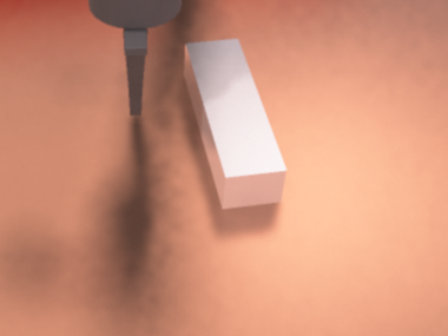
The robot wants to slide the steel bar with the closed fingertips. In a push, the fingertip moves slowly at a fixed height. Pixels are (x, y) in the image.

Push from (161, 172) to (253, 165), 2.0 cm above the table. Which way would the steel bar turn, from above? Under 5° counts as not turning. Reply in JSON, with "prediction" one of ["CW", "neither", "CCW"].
{"prediction": "CCW"}
